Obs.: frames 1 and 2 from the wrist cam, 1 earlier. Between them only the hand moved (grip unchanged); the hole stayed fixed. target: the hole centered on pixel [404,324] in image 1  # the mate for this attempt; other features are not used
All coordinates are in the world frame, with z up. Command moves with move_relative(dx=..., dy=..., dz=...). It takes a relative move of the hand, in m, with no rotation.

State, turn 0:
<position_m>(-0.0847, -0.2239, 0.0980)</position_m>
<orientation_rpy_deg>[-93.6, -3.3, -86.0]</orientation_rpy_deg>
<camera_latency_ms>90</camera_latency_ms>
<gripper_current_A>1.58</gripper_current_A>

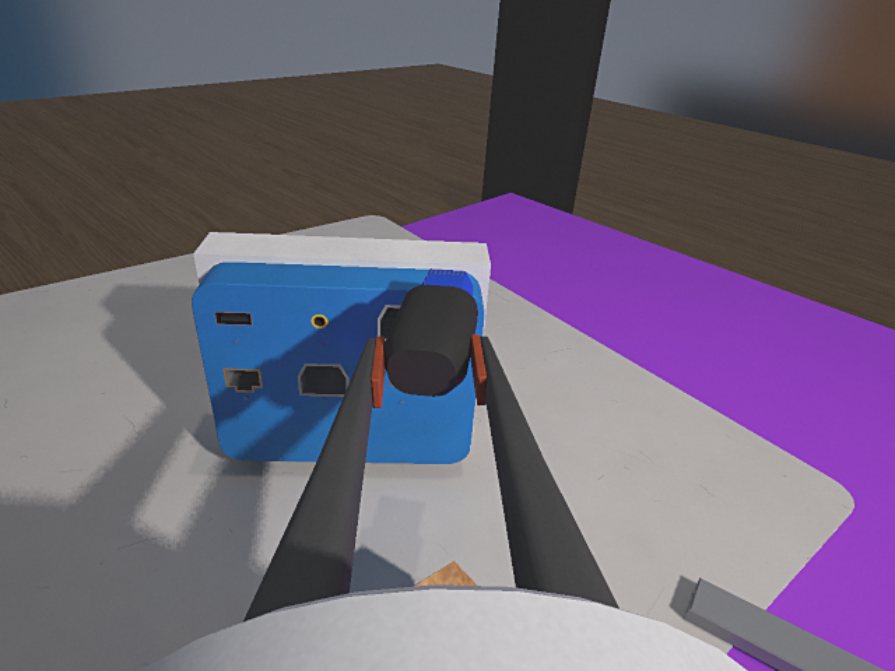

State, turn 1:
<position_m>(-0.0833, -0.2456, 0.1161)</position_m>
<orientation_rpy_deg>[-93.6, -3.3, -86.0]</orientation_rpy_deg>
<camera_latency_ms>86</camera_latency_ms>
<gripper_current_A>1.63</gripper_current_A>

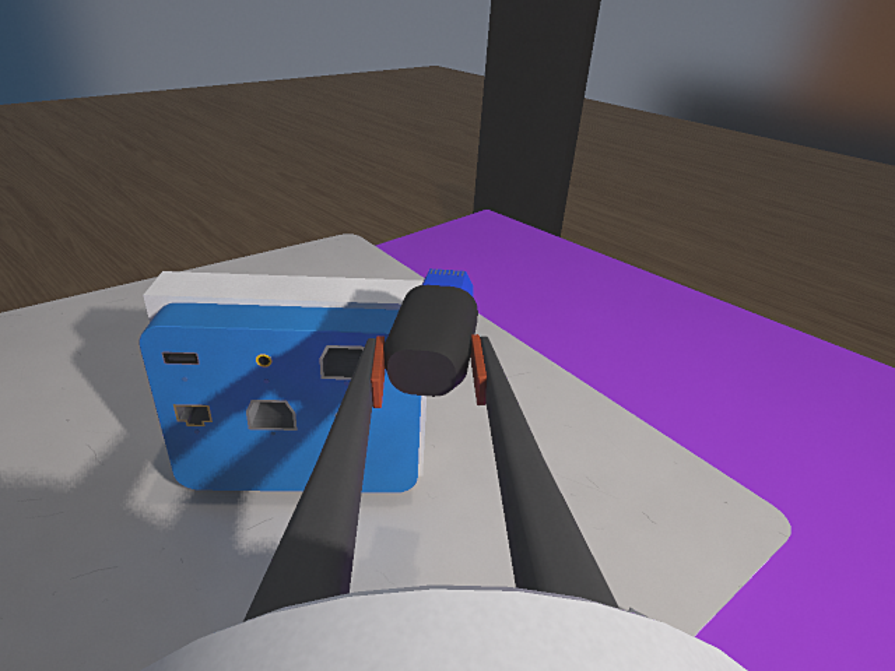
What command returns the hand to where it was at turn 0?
move_relative(dx=-0.0014, dy=0.0217, dz=-0.0181)
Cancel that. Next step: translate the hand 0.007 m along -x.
move_relative(dx=-0.0070, dy=0.0000, dz=0.0000)
